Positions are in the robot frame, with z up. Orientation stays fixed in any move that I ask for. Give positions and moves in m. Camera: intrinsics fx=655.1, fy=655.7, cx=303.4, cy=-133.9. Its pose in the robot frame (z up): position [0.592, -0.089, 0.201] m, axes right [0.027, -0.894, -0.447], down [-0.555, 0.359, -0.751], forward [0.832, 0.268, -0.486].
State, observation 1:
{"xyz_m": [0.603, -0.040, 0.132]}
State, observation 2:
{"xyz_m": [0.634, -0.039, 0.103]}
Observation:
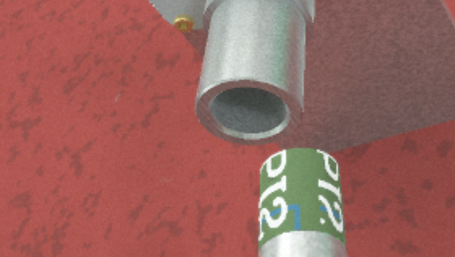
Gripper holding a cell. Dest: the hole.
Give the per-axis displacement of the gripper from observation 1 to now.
[0.031, 0.001, -0.029]

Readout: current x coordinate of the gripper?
0.634 m

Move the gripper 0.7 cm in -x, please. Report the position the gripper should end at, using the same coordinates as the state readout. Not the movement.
[0.627, -0.039, 0.103]

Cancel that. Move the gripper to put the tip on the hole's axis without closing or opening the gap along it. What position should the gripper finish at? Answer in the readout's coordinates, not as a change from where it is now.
[0.634, -0.024, 0.100]
